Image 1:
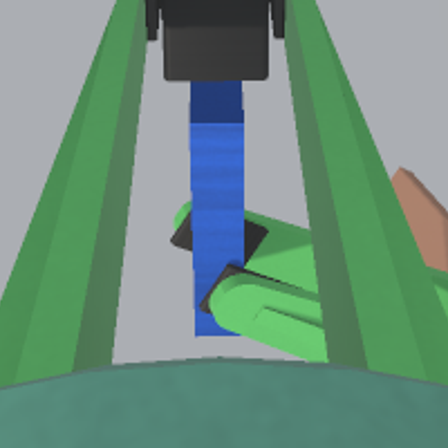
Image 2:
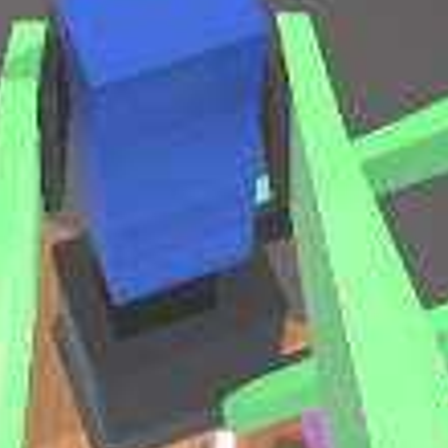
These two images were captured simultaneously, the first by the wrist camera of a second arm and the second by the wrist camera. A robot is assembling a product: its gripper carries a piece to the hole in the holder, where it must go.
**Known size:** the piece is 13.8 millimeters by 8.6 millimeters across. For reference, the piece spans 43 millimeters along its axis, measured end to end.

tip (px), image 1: (216, 98)
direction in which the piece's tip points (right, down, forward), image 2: [0.01, 0.54, 0.84]
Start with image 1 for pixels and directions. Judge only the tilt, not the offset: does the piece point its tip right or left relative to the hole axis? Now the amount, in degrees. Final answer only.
0°
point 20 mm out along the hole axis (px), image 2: (166, 196)
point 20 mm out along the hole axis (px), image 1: (217, 152)
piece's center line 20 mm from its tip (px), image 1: (217, 199)
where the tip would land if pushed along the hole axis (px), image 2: (168, 278)
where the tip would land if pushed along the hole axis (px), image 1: (215, 47)
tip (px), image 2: (167, 241)
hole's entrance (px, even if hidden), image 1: (215, 47)
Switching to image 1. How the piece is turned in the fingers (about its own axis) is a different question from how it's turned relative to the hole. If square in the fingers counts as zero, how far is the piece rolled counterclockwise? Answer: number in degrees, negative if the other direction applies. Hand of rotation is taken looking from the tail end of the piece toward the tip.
19
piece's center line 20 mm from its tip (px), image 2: (165, 150)
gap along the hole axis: 9.5 mm
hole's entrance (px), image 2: (168, 279)
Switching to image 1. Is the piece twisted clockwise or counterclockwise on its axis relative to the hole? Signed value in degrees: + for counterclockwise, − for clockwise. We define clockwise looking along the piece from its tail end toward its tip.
0
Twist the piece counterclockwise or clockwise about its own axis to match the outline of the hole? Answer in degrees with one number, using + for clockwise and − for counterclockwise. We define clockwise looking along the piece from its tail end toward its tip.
0
